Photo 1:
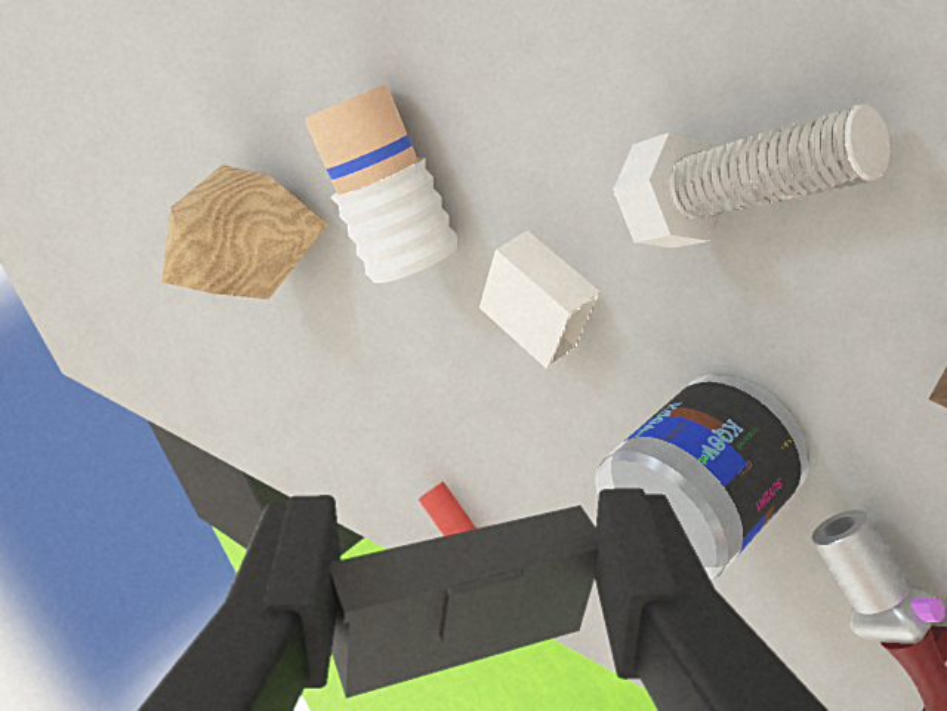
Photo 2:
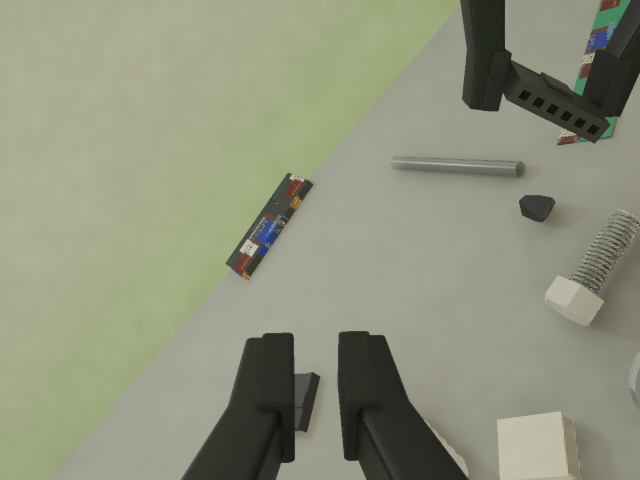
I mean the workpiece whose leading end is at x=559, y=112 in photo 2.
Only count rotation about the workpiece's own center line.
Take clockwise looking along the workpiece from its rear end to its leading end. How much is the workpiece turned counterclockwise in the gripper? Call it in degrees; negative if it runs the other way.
20

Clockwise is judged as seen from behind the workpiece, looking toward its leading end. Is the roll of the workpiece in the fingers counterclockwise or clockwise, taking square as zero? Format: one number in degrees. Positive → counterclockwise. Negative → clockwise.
20

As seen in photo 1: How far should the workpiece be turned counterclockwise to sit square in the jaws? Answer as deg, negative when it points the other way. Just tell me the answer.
-20

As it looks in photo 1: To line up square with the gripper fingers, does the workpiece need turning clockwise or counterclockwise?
clockwise
